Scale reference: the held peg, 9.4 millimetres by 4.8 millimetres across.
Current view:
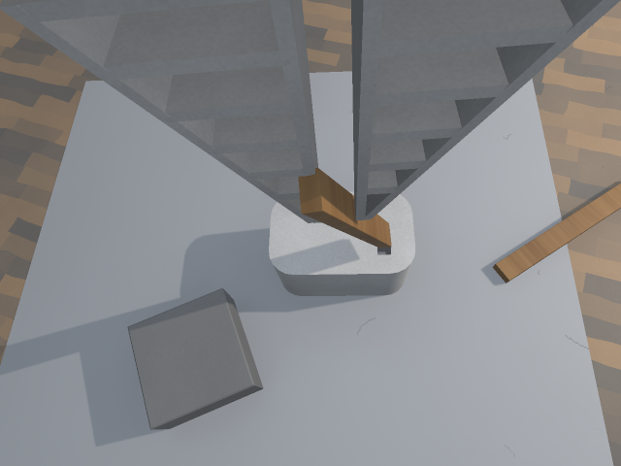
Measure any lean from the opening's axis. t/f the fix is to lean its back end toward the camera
false
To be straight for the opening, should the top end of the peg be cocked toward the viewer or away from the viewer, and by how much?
Away from the viewer, 19°
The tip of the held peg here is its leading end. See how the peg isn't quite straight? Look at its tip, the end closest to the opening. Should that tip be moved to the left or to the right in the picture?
Left
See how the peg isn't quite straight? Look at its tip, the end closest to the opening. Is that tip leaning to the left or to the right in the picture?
Right
